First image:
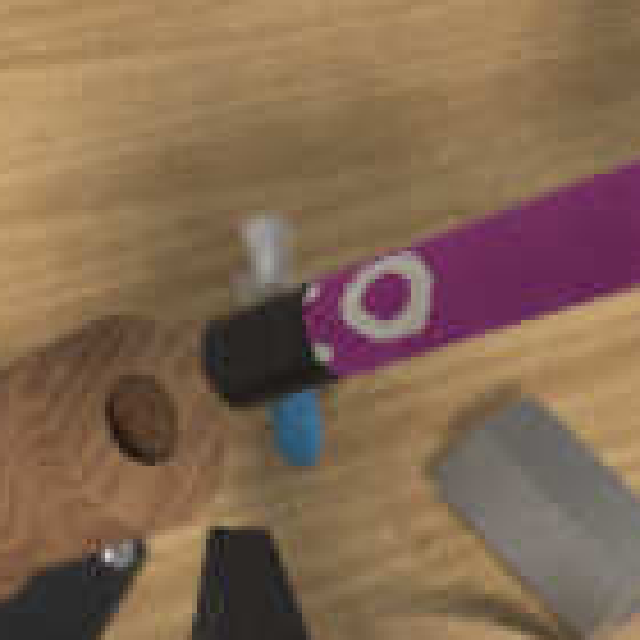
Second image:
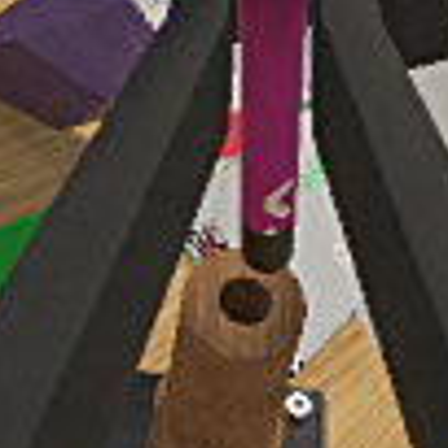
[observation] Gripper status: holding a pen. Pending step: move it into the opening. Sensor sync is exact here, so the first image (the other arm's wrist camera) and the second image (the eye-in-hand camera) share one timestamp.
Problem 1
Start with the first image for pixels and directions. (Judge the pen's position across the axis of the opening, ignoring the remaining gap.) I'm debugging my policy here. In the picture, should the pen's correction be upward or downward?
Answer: Downward
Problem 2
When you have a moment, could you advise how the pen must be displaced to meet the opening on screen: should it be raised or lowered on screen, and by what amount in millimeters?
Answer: Lowered, 1.8 mm
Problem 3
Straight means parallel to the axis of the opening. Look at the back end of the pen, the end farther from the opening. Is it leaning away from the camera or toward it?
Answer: Away
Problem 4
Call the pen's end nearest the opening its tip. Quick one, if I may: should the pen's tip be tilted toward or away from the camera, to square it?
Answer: Away
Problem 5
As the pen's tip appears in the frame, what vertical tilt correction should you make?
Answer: Tip tilted down
